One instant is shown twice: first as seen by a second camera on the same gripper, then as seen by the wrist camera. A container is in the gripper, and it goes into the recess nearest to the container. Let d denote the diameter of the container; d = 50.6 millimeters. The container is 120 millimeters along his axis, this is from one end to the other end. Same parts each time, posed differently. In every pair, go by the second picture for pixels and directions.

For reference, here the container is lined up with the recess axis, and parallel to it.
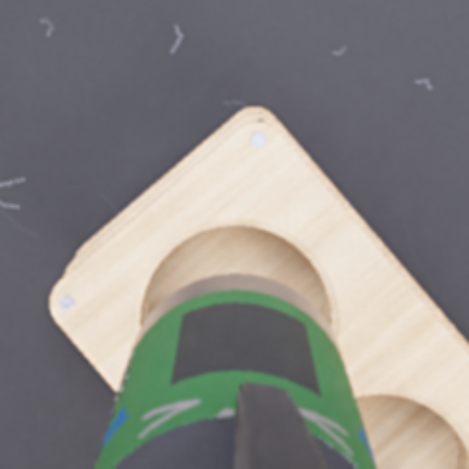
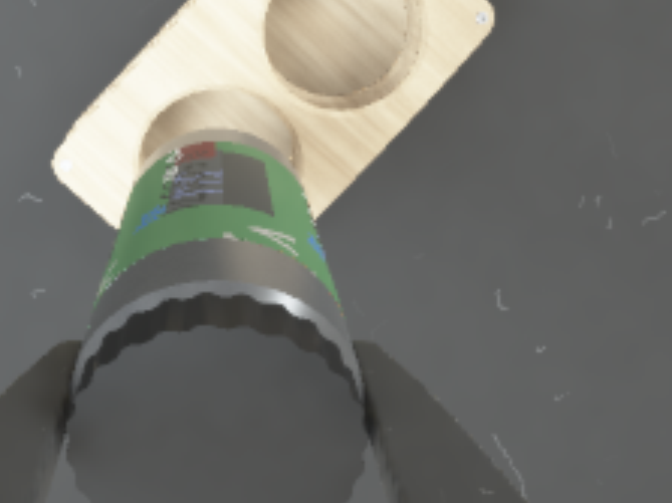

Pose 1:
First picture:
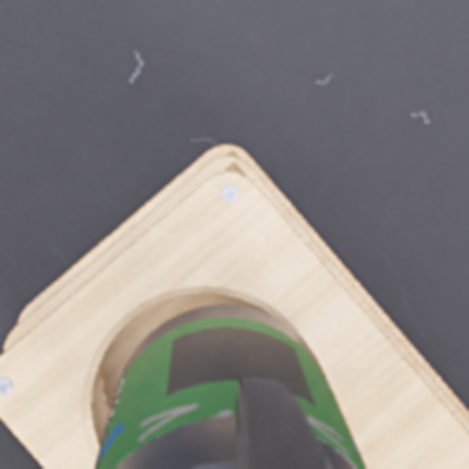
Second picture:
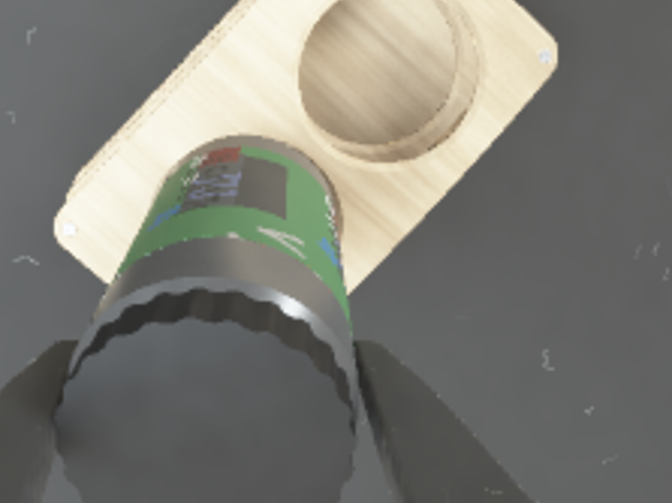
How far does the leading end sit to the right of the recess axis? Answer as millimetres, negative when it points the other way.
0.6

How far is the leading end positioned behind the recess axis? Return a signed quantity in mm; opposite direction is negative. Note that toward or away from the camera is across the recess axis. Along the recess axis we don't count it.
-4.5

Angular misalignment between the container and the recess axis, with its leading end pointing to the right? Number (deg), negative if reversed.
6
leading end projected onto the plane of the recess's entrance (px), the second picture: [245, 215]
